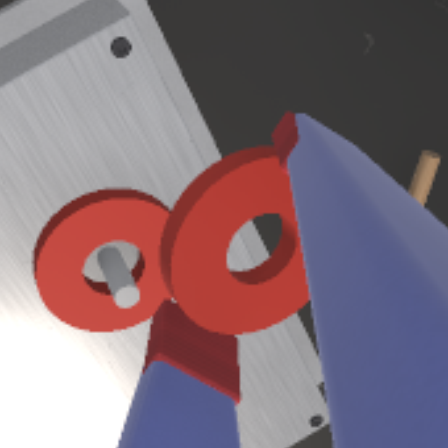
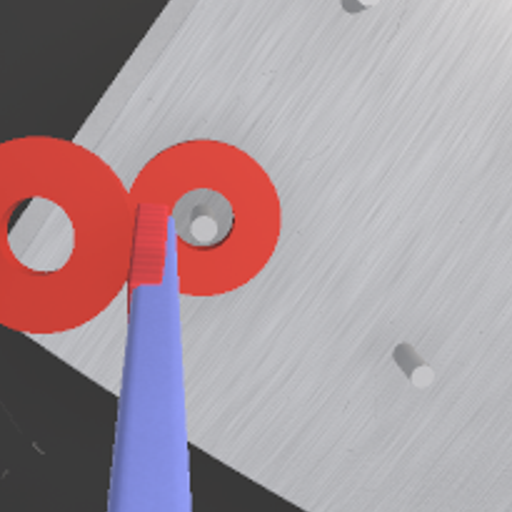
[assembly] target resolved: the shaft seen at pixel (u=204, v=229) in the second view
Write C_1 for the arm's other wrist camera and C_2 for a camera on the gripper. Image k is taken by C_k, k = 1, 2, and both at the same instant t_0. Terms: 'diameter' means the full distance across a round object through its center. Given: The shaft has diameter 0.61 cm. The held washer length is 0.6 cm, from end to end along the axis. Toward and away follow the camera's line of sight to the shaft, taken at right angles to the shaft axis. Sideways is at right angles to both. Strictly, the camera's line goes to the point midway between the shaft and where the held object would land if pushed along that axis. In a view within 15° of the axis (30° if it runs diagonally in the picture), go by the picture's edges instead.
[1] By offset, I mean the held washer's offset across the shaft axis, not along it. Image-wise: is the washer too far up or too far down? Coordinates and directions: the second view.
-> Too far up
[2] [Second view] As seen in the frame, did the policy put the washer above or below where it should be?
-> Above
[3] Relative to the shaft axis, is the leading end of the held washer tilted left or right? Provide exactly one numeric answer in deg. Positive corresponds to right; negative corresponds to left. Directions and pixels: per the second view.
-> +5
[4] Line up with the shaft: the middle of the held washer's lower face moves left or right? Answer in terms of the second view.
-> Right
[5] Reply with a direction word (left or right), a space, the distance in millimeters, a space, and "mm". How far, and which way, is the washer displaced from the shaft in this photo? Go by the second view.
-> left 32.9 mm
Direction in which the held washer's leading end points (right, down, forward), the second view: [0.08, 0.02, 1.00]
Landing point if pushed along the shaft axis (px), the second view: [61, 214]
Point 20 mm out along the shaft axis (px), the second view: [206, 246]
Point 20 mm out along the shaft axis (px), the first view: [152, 349]
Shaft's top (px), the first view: [127, 297]
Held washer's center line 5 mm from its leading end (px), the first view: [260, 248]
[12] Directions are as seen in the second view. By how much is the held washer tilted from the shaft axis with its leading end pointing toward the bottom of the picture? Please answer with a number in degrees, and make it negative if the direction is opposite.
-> +4
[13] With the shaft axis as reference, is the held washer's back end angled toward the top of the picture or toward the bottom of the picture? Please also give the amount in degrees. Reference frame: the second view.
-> Up, 4 degrees
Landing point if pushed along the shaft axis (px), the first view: [208, 183]
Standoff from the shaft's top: 23.7 mm
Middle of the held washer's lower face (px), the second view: [43, 233]
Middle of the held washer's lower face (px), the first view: [248, 236]
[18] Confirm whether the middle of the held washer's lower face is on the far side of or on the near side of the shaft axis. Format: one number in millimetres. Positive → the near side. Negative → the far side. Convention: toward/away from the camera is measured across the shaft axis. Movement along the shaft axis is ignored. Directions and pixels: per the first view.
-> +16.1
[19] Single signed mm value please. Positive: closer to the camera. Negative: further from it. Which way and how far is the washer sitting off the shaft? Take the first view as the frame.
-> 16.1
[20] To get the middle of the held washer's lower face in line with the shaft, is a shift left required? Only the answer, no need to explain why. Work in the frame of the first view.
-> Yes
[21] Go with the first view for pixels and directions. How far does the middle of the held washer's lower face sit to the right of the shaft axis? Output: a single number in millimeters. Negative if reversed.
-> +28.8
